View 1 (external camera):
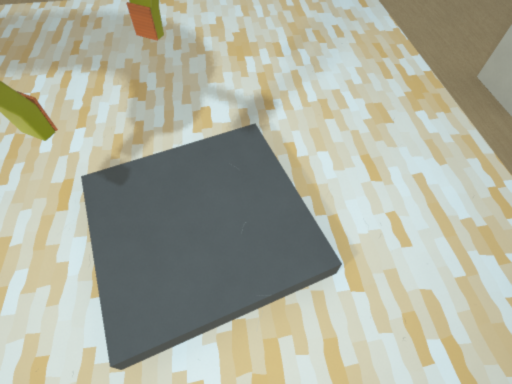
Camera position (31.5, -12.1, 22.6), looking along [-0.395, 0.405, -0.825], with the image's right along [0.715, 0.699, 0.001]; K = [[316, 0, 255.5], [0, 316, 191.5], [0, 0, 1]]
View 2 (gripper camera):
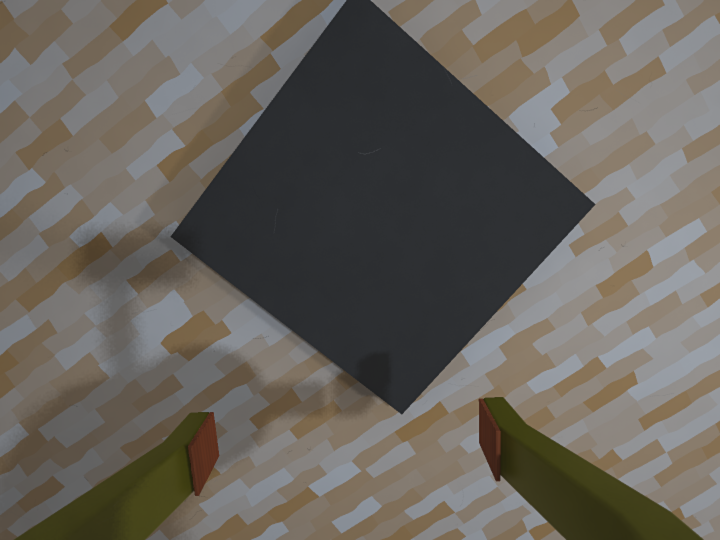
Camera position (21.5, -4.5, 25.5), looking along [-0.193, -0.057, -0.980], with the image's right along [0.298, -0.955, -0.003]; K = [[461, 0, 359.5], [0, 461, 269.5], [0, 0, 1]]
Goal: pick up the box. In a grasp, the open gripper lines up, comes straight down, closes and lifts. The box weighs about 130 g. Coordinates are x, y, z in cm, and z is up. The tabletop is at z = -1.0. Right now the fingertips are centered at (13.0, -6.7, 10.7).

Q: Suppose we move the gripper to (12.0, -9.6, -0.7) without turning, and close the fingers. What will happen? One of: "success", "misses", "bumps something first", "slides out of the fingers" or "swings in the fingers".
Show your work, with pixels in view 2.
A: Open fingertips: (318, 357) and (472, 349)
Their height above the table: 0.3 cm
Way in: clear.
The fingers overlap it by 1.7 cm from their tips.
They meet a corner or a slope.
That's too steep for friction to hold.
Answer: slides out of the fingers

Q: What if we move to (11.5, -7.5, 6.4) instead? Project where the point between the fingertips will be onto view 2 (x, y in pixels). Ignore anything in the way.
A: (357, 410)

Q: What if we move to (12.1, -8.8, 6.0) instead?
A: (388, 401)

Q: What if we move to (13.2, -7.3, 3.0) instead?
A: (364, 347)

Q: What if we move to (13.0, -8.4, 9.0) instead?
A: (391, 416)
